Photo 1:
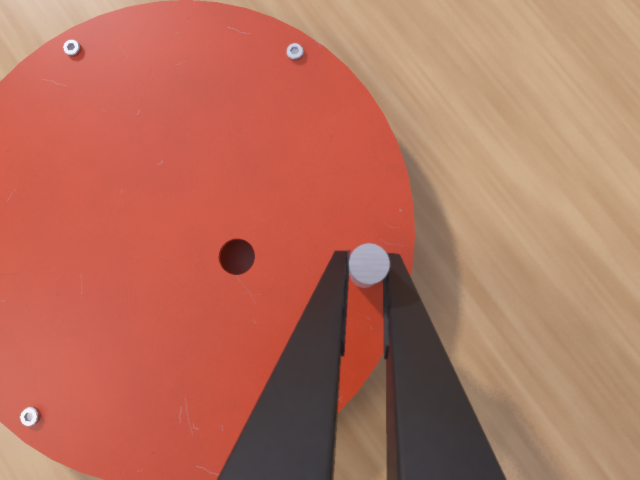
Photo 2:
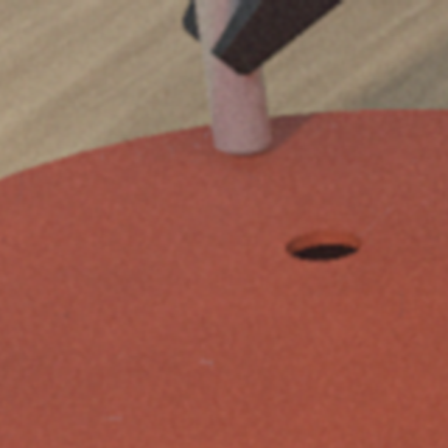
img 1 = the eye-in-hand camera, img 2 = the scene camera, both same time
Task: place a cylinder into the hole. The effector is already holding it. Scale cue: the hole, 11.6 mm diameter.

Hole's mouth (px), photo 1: x=236, y=256
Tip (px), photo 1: x=364, y=272
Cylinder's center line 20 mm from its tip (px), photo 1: x=366, y=269
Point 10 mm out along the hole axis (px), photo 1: x=229, y=253
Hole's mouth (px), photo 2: x=324, y=245
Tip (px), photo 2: x=243, y=142
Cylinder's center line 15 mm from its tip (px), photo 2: x=231, y=53
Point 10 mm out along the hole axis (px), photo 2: x=317, y=184
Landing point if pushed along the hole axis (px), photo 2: x=244, y=152
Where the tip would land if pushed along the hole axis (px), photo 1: x=364, y=273

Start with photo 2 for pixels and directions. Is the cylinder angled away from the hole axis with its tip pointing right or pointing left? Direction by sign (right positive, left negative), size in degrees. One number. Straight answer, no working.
0

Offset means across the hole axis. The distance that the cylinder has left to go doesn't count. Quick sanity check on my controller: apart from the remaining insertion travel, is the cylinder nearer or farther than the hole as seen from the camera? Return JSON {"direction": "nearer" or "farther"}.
{"direction": "farther"}

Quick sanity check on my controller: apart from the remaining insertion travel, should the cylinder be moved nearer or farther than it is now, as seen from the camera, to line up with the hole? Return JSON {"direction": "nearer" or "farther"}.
{"direction": "nearer"}
